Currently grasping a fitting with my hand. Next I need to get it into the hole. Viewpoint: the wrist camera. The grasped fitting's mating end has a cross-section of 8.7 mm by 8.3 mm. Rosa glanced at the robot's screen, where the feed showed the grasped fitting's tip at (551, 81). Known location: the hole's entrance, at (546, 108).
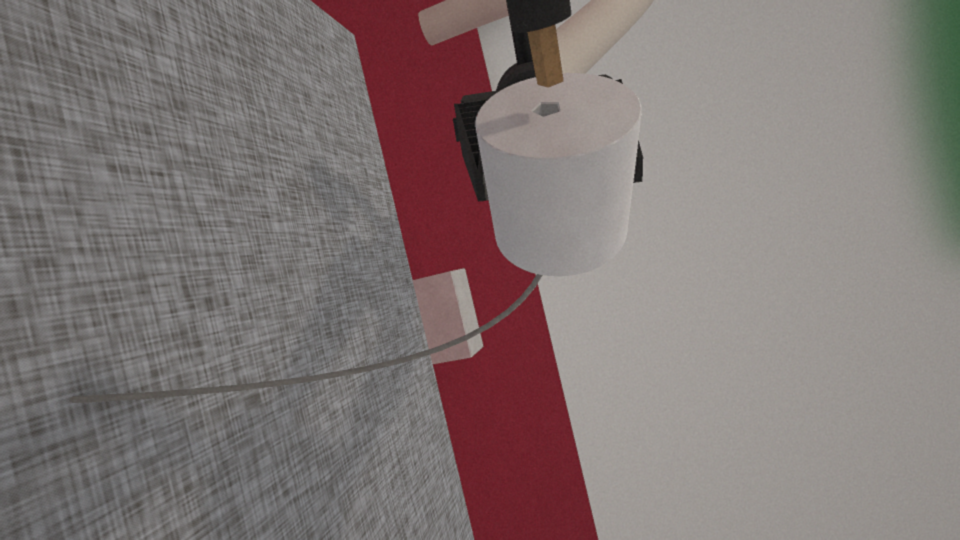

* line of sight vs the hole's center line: 61°
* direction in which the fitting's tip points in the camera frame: [0.27, 0.71, 0.65]
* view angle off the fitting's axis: 69°
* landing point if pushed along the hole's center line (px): (552, 108)
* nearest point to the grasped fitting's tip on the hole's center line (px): (545, 82)
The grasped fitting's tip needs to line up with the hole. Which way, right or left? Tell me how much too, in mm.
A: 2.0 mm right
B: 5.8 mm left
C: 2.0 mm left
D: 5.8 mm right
C
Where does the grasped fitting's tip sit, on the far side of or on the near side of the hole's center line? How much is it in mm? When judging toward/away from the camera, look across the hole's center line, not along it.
near side, 0.3 mm
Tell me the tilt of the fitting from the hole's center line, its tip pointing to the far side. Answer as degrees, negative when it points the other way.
-5
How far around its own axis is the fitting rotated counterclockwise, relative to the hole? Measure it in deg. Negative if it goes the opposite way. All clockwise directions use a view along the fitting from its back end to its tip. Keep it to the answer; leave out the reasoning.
-1
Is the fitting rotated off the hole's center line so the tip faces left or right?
right
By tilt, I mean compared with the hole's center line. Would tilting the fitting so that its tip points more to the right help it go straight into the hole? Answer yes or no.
no
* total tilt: 8°
